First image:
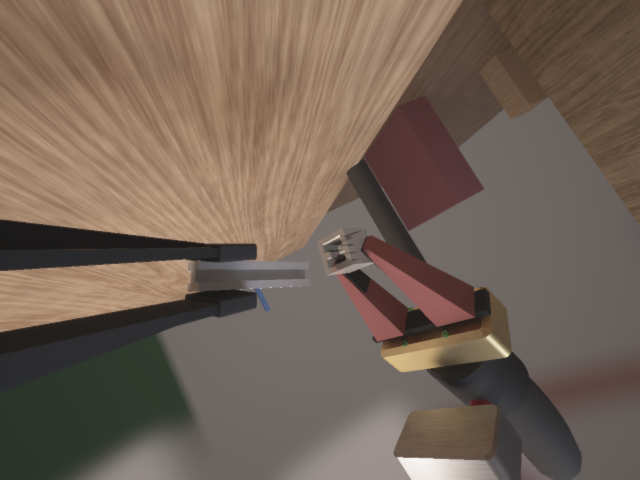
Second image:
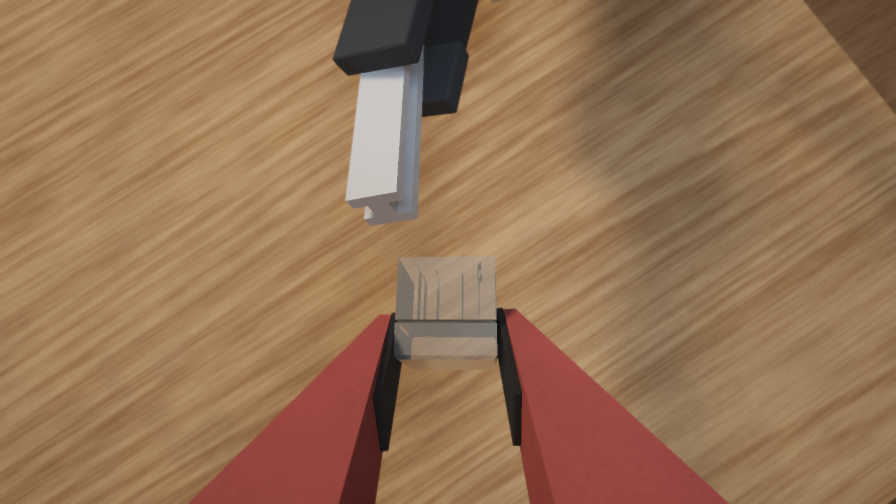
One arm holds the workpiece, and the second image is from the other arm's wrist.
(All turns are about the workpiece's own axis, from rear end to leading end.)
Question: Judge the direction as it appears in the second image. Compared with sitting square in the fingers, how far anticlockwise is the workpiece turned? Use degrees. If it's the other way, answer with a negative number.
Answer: -9
